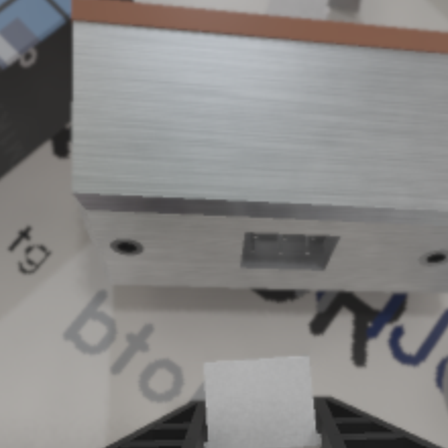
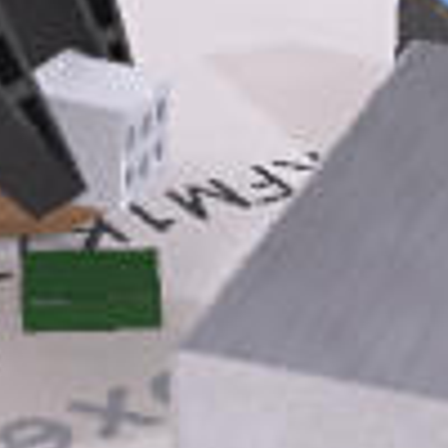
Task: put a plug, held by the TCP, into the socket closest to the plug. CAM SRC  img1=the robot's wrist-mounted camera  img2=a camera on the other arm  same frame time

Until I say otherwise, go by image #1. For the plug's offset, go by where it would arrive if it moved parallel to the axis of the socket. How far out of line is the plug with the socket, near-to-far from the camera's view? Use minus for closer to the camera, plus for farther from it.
-8.2 mm
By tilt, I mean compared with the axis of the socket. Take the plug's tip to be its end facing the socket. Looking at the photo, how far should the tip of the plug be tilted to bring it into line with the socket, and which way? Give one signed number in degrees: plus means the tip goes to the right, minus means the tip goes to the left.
3°
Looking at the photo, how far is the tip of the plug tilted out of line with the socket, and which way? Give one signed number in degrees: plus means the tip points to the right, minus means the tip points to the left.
-3°
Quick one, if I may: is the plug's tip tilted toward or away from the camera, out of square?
Away
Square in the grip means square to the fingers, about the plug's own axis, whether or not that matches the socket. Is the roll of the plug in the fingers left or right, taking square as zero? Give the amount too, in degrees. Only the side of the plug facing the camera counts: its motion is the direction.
0°
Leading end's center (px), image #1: [257, 371]
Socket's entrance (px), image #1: [287, 252]
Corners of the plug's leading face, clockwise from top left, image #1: [203, 362], [308, 354], [303, 380], [211, 386]
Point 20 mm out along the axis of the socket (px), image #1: [290, 344]
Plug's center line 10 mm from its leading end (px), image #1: [261, 422]
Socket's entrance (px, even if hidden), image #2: [316, 247]
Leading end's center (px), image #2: [147, 143]
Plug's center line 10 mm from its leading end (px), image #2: [81, 129]
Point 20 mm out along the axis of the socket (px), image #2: [180, 223]
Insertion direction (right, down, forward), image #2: [0.95, 0.22, -0.21]
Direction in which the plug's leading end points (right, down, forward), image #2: [0.96, 0.23, -0.14]
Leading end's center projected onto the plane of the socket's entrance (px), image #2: [335, 175]
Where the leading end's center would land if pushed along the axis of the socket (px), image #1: [253, 233]
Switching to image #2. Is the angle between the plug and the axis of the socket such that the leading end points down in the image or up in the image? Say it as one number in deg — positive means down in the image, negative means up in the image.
2
